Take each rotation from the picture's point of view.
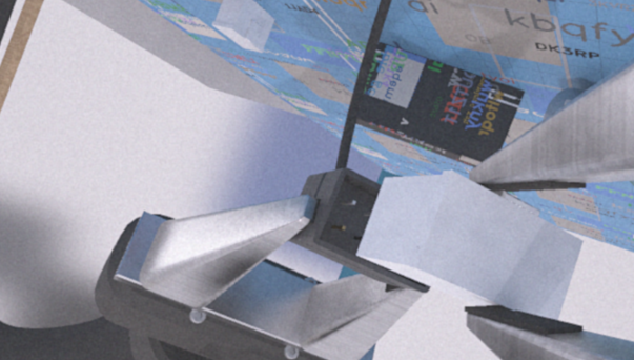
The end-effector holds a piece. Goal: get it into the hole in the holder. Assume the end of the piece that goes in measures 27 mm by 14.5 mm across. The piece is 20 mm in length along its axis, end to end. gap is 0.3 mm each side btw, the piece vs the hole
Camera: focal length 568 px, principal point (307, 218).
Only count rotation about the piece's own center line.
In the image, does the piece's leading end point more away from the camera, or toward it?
away
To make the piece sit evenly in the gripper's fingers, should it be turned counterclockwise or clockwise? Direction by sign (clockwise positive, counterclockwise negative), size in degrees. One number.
-21
